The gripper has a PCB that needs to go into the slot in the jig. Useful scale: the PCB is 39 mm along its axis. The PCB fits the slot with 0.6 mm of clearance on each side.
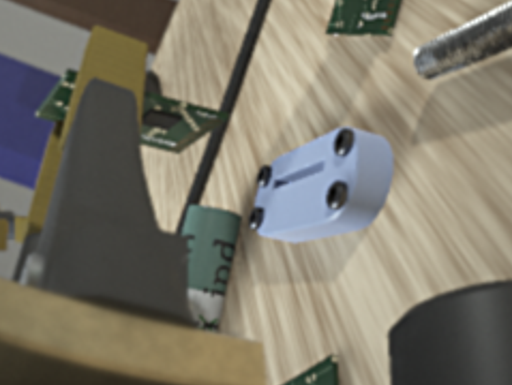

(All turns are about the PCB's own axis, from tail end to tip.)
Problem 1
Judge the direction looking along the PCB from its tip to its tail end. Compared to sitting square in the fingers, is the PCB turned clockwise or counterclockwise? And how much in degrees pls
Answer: 26° counterclockwise
